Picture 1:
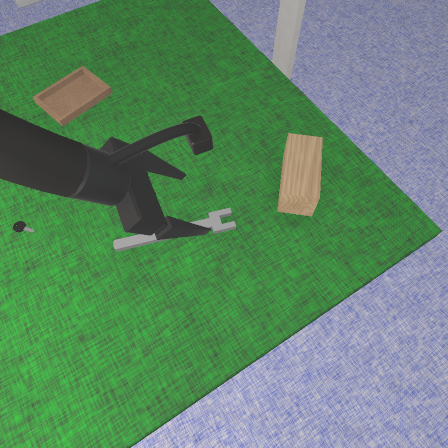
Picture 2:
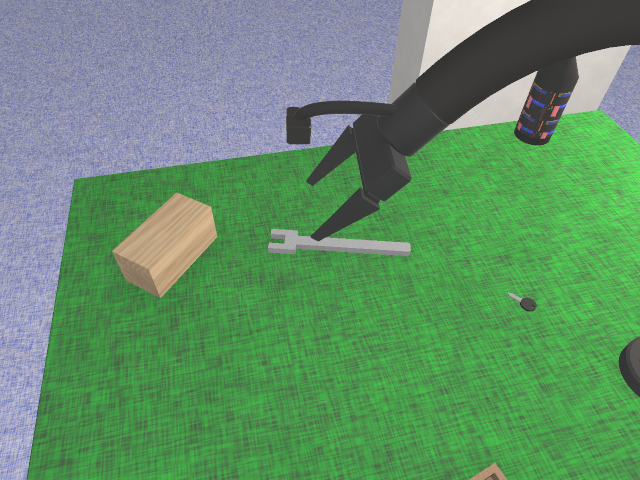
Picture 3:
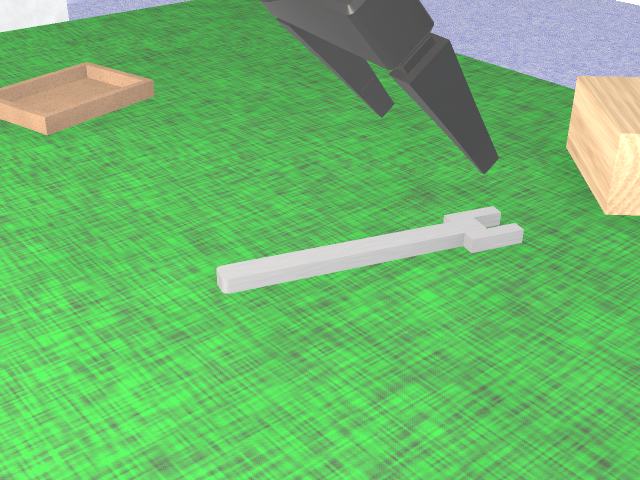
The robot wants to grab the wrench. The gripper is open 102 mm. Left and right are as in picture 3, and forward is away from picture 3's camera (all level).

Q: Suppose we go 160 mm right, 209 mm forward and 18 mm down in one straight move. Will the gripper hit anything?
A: Yes
